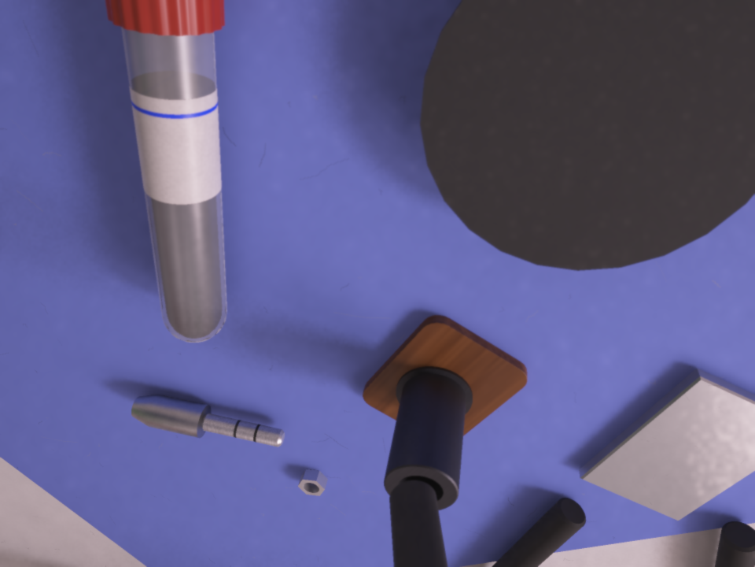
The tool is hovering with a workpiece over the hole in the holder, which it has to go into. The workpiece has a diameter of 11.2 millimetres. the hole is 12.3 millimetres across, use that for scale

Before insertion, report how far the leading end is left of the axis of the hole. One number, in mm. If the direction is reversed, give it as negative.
1.8

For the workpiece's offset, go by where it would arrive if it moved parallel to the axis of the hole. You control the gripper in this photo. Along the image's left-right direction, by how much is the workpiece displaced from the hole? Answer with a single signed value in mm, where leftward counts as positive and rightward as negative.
+1.8 mm

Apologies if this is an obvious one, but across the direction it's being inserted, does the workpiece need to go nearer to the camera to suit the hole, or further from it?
further

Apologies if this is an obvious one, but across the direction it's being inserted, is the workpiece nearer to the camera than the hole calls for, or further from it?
nearer

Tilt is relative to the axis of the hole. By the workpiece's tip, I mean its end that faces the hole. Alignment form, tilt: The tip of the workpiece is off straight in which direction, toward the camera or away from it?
The tip is off straight by 13.4° away from the camera.

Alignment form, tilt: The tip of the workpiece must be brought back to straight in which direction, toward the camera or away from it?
The tip must be brought back 13.4° toward the camera.

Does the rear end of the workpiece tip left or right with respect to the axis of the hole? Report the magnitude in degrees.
11.5° right

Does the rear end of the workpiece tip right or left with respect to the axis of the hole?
Right
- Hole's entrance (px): (420, 489)
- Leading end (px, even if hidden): (412, 495)
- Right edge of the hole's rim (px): (443, 494)
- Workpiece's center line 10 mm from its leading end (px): (416, 528)
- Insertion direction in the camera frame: [0.18, -0.58, 0.79]
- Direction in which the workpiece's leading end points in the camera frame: [-0.03, -0.40, 0.92]
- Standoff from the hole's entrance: 11.2 mm
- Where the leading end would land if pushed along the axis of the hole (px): (418, 457)
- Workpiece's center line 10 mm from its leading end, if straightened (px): (406, 534)
